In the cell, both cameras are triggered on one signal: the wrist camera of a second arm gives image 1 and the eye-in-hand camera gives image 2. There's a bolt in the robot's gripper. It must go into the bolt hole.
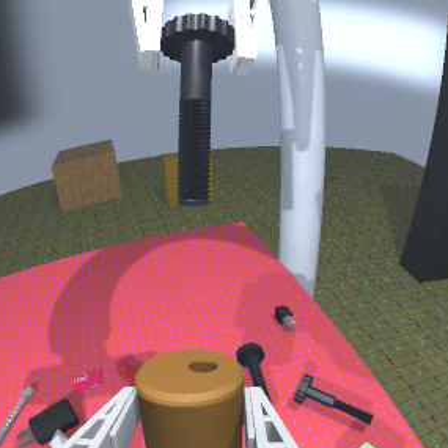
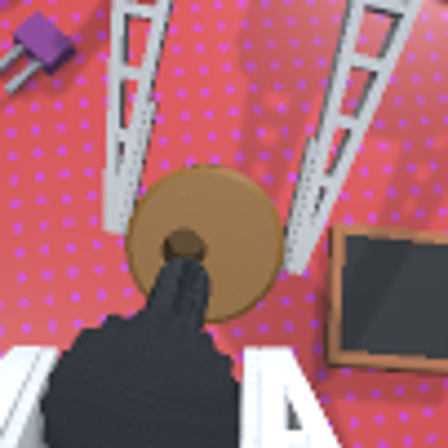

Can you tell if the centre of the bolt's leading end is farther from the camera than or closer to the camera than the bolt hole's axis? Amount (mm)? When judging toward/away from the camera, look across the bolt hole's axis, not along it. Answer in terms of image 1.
Farther, 1 mm
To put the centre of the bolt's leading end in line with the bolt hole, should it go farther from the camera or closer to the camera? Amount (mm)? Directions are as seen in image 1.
Closer, 1 mm
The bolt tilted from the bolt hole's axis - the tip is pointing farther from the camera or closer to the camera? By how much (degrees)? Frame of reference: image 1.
Closer, 8 degrees
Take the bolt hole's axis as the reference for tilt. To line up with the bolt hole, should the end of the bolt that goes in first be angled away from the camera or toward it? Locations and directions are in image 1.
away
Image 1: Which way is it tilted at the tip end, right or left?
left
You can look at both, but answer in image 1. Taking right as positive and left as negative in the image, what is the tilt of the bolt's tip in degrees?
-2°
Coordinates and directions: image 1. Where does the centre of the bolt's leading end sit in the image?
(193, 204)
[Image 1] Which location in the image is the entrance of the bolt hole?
(203, 365)
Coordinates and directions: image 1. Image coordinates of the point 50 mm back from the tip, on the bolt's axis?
(195, 83)
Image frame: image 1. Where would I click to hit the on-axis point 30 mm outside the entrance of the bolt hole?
(200, 294)
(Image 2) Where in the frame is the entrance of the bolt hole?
(183, 250)
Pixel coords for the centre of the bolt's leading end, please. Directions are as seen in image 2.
(183, 284)
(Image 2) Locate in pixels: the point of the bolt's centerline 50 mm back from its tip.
(158, 363)
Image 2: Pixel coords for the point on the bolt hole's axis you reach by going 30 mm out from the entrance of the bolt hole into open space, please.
(180, 262)
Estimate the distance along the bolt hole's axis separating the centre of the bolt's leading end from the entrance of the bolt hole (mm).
64 mm
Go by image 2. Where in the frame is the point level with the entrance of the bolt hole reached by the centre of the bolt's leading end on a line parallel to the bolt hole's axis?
(189, 254)
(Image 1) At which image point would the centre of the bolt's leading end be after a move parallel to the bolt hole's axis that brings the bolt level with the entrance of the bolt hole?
(199, 365)
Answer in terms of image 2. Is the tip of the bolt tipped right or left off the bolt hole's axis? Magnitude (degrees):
Right, 3 degrees
